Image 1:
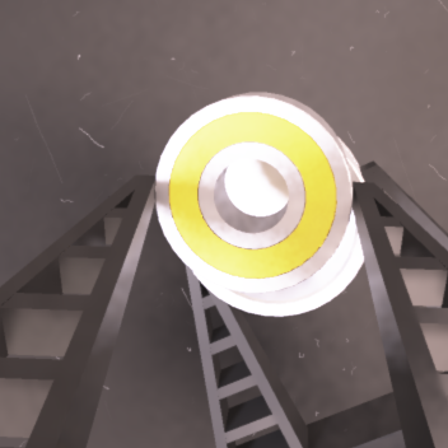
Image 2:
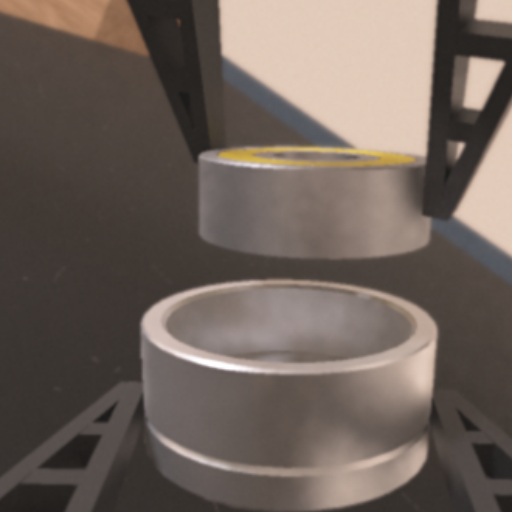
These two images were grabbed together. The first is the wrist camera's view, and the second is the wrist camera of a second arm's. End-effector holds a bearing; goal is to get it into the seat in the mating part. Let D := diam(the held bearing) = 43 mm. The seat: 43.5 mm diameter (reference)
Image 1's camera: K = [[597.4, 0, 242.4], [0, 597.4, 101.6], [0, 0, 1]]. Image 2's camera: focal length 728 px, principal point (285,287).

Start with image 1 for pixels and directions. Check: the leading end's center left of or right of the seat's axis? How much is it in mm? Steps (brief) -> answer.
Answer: Leading end at (259,182), seat at (270,220)
Gap along the axis ≈ 12.8 mm
Pushed straight in, it lands at (265,171)
Its miss has a component of 6.0 px left
Scale that way ≈ 3.83 px/mm
Offset = 6.0 / 3.83 = 1.6 mm
So: Left, 1.6 mm
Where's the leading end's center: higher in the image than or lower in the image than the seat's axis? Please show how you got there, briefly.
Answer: Leading end at (259,182), seat at (270,220)
Gap along the axis ≈ 12.8 mm
Pushed straight in, it lands at (265,171)
Its miss has a component of 48.7 px up in the image
Scale that way ≈ 3.79 px/mm
Offset = 48.7 / 3.79 = 12.8 mm
So: Higher
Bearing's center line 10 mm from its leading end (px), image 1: (253,191)
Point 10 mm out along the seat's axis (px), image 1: (266,231)
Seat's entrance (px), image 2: (289,316)
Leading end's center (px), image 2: (313,233)
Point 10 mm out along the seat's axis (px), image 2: (290,262)
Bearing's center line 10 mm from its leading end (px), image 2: (315,180)
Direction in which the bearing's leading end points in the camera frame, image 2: [-0.02, 0.97, 0.26]
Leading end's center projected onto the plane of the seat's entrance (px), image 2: (311,298)
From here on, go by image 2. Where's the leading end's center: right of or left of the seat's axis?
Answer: Right
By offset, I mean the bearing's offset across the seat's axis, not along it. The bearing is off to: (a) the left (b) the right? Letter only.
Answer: b
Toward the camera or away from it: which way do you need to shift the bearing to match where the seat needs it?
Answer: Toward
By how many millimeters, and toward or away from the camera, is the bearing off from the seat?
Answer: 12.3 mm away from the camera.
